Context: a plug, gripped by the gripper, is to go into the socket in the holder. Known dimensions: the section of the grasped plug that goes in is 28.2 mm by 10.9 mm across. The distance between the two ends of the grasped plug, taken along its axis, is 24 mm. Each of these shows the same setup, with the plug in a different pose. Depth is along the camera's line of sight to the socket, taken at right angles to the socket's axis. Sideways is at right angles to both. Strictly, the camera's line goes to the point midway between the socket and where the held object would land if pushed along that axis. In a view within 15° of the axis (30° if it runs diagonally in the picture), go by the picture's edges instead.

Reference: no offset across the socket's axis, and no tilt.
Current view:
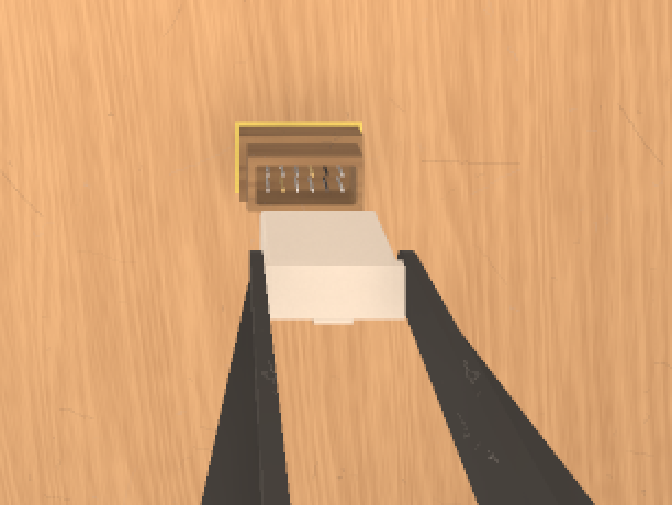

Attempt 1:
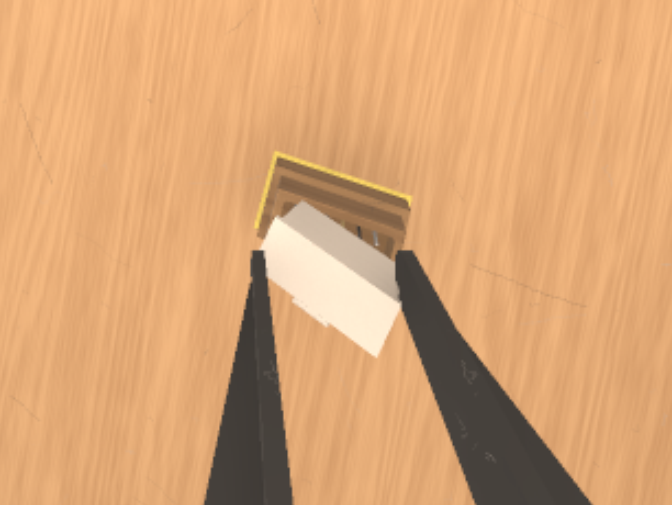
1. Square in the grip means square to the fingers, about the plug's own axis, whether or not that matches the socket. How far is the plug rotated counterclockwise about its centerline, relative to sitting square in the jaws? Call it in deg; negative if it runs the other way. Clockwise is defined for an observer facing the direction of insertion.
-29
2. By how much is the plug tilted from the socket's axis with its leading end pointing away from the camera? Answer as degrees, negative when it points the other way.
9

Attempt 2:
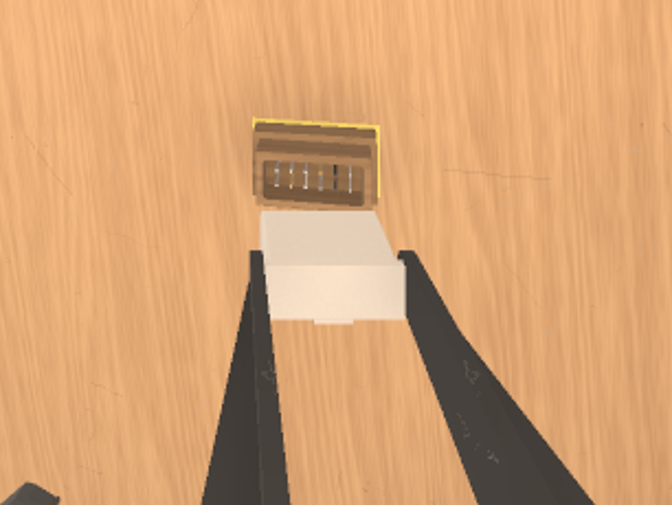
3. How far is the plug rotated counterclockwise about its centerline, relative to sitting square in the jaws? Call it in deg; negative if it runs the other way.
0
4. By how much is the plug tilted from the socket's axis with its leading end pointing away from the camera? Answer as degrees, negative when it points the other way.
-1

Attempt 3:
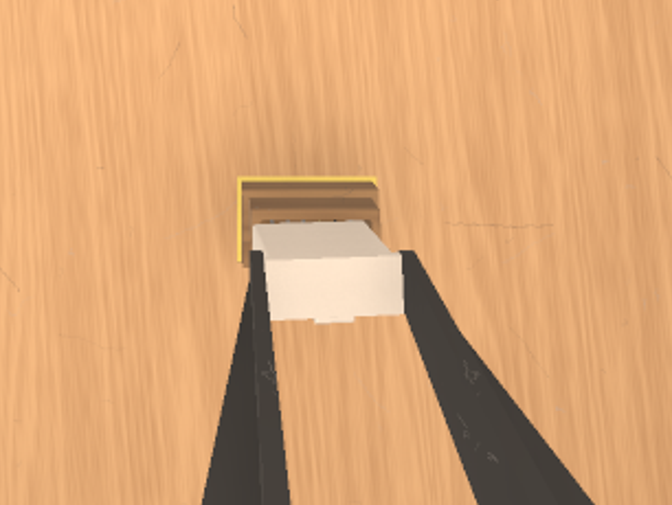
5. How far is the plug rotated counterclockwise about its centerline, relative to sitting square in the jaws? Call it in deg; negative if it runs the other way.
0

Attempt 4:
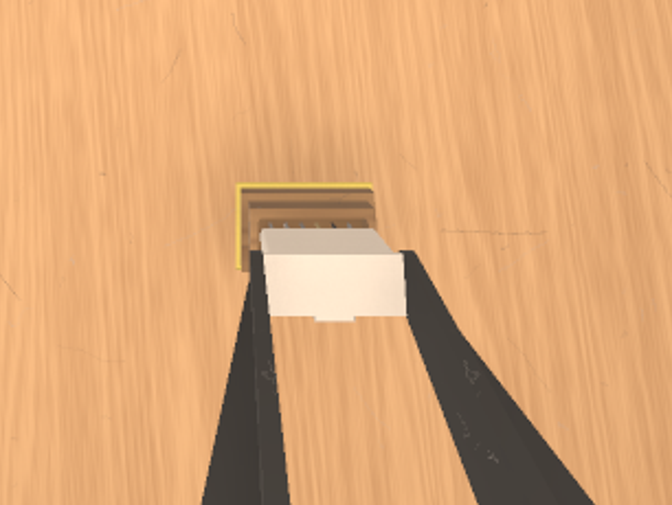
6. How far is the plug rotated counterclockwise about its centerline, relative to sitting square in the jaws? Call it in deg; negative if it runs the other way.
0
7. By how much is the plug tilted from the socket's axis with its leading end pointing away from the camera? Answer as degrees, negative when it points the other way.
0

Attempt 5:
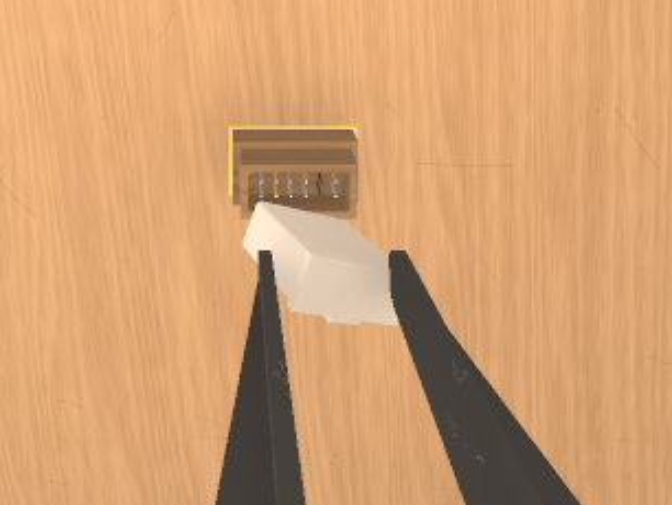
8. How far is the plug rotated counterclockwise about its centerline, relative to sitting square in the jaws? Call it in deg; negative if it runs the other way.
-24
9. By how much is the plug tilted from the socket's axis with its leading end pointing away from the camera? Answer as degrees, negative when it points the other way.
-6

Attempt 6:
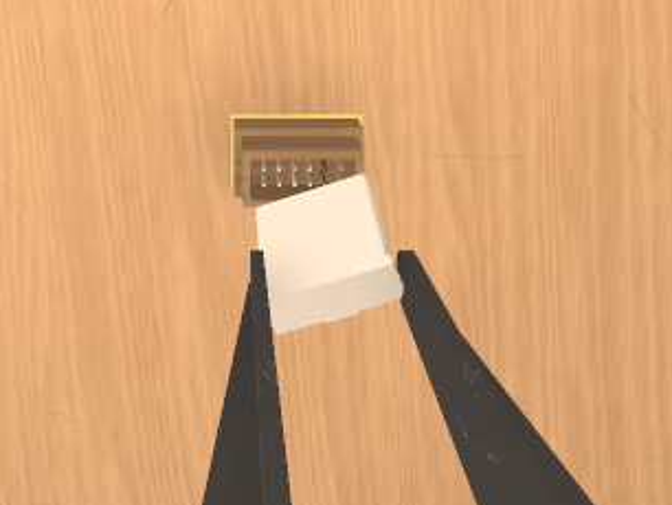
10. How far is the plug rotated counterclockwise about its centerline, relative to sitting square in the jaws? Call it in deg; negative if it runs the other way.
22
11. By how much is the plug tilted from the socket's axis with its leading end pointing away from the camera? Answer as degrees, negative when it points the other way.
-24
